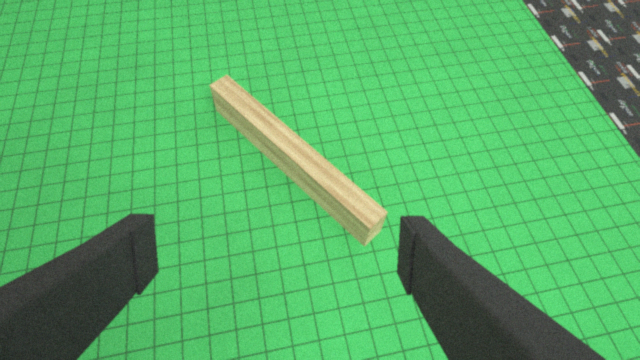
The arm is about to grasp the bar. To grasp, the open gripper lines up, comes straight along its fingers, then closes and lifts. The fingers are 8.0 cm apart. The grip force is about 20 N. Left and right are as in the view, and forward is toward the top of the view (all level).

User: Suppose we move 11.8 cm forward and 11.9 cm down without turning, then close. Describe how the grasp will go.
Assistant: It's held firmly, and lifts cleanly.
